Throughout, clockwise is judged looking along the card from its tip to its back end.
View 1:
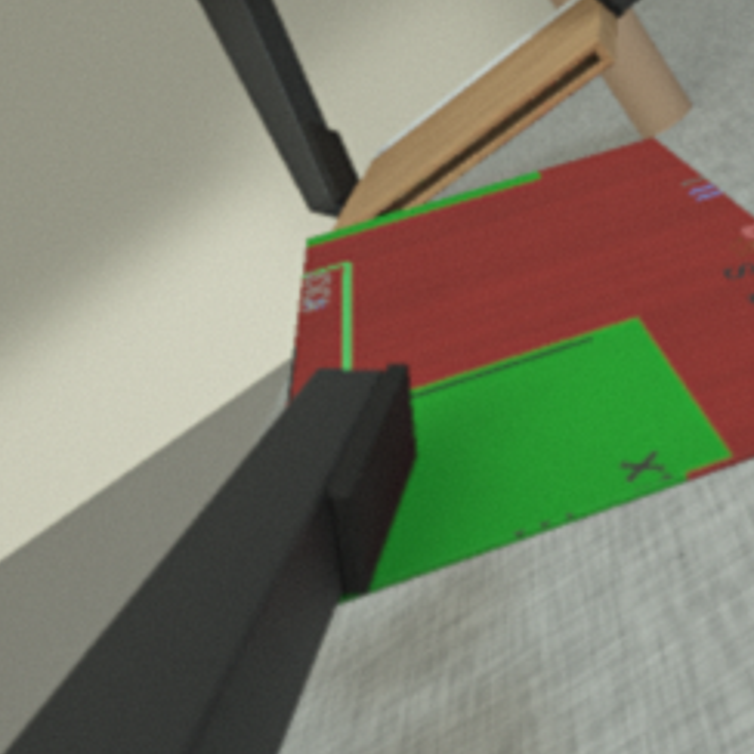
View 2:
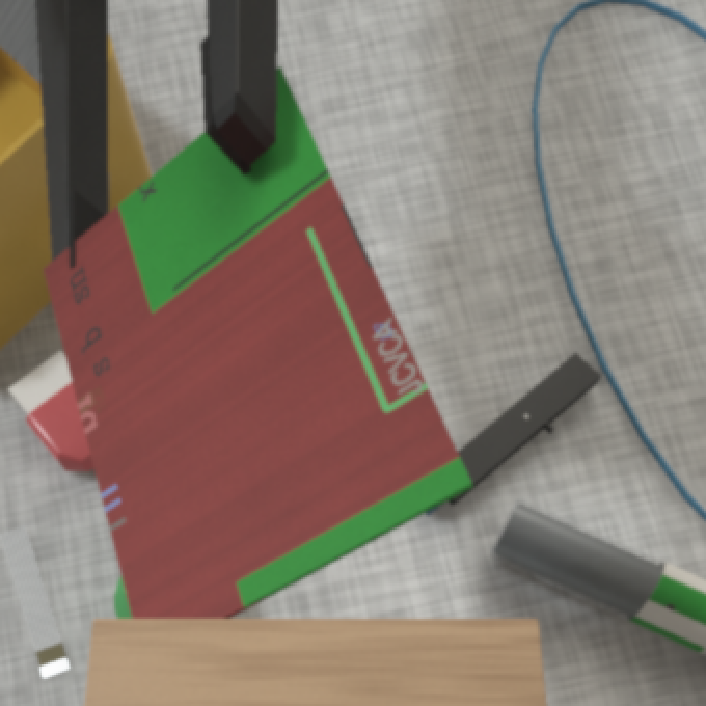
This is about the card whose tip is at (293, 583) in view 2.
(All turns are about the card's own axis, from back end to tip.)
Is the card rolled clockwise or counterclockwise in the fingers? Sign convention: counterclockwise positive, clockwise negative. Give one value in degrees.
-14

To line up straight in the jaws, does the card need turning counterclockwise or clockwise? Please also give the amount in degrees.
14° counterclockwise

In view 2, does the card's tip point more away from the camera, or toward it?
toward
